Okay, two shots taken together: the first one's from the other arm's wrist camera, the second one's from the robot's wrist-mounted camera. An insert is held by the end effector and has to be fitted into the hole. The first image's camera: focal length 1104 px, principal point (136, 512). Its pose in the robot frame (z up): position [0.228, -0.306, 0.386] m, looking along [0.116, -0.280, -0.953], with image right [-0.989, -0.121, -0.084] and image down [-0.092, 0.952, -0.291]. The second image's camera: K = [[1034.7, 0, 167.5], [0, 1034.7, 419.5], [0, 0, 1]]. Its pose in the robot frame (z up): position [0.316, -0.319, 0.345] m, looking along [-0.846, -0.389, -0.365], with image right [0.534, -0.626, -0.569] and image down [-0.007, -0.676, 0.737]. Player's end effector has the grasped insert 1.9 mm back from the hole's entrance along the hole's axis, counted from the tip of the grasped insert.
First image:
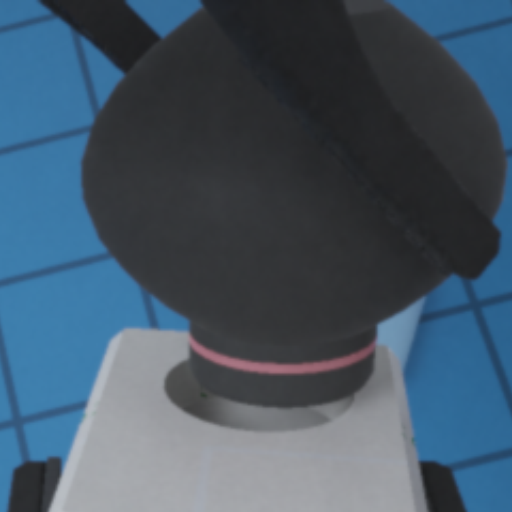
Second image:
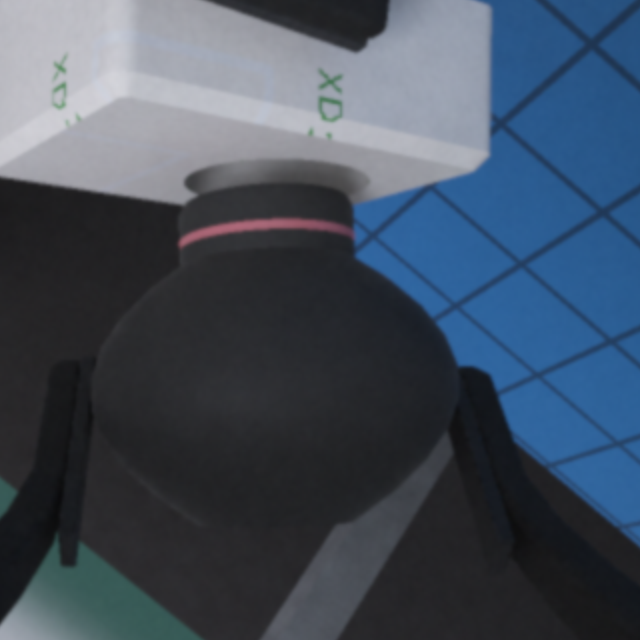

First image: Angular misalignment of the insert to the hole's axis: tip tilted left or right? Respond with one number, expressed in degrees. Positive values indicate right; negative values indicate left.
2.7
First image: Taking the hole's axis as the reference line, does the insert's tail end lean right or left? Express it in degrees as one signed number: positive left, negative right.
2.7
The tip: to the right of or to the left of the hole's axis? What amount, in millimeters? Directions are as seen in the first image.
Right, 2.1 mm
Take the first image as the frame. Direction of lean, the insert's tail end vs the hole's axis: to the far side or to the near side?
Far side
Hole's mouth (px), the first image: (258, 387)
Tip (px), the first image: (280, 371)
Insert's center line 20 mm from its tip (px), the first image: (288, 171)
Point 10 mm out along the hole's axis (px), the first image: (265, 295)
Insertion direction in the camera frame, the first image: [-0.02, 0.84, 0.53]
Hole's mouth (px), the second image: (275, 183)
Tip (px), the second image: (265, 205)
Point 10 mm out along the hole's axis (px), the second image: (274, 277)
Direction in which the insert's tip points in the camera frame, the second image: [-0.03, -1.00, 0.05]
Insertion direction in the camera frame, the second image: [0.02, -1.00, 0.02]
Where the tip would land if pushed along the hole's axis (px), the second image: (265, 188)
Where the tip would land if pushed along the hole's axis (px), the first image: (278, 387)
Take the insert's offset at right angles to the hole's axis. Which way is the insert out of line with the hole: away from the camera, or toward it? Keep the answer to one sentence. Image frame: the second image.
It is out of line away from the camera.
